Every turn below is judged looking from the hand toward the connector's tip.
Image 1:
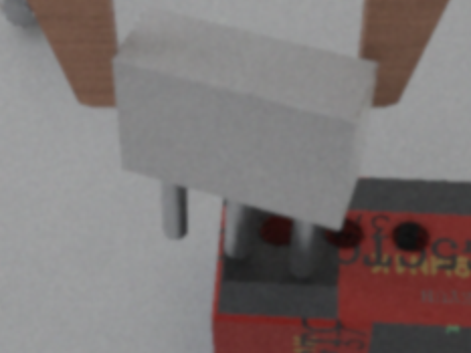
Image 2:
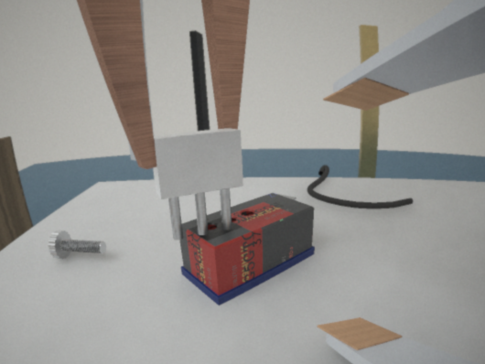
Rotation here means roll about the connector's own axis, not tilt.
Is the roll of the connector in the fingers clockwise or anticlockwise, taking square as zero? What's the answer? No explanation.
Clockwise
